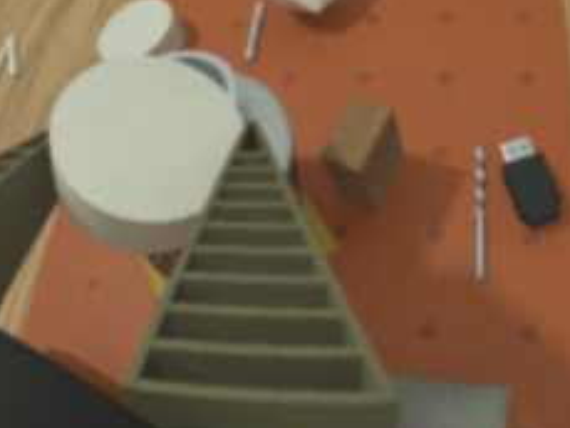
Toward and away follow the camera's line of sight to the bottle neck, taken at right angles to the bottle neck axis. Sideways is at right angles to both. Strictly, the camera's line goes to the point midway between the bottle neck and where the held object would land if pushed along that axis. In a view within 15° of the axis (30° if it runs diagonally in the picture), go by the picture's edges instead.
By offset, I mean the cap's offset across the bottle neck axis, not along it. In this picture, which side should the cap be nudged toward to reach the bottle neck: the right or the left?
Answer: It should be nudged toward the right.

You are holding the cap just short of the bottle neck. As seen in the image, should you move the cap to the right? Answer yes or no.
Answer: Yes

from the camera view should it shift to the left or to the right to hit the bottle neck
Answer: to the right

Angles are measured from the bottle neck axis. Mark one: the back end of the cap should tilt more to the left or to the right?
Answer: left

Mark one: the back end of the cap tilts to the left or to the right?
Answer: right

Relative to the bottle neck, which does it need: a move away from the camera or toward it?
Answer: away

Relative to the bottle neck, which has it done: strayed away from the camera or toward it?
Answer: toward
